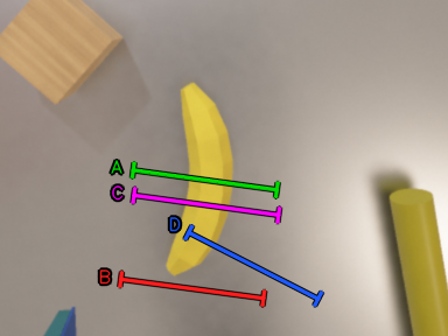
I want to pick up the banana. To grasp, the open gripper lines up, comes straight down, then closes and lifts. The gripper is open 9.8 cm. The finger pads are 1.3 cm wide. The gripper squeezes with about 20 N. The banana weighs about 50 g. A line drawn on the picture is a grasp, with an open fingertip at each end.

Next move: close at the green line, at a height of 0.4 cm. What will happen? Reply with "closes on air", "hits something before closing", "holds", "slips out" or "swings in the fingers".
holds
